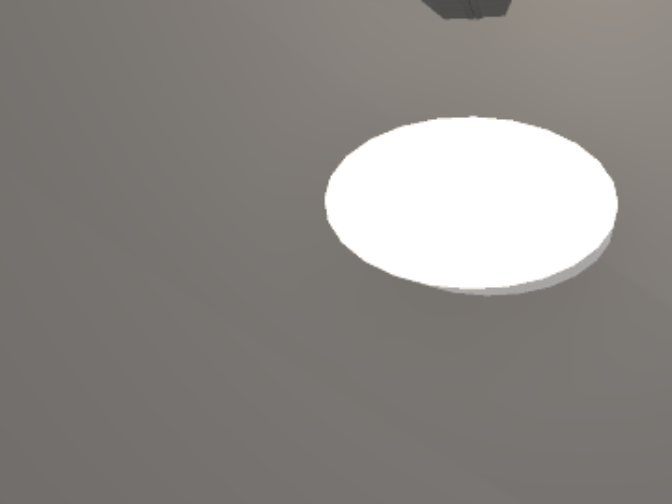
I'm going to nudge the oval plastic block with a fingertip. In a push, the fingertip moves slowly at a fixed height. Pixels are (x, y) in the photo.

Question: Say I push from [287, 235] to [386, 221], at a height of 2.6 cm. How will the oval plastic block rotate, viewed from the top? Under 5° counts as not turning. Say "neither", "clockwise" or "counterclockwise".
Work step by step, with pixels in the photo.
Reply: In the photo, it goes mostly right.
The center of mass is at [480, 212]. Projected to the push's height, it's at [477, 208].
The push's line passes through the center of mass.
Pushing right, through the center of mass, slides it with almost no turn.
Answer: neither
